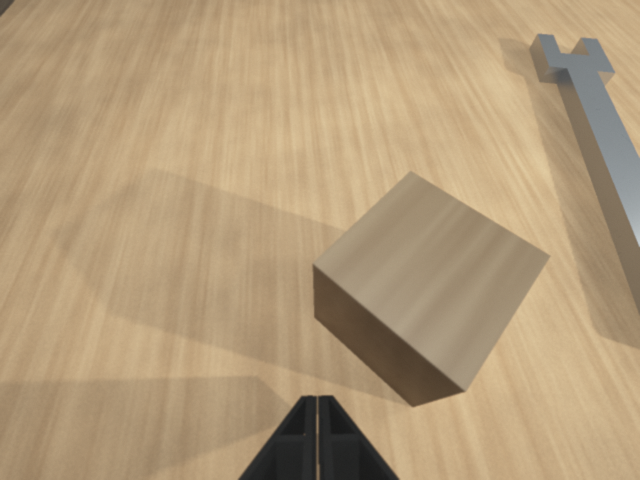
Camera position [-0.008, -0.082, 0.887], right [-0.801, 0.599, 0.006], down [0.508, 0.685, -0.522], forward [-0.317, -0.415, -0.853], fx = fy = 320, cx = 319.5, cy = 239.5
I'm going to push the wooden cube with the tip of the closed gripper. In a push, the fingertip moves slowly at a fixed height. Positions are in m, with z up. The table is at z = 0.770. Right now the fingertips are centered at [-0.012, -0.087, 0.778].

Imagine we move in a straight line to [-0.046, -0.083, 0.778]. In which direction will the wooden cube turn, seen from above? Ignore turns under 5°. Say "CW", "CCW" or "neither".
CCW
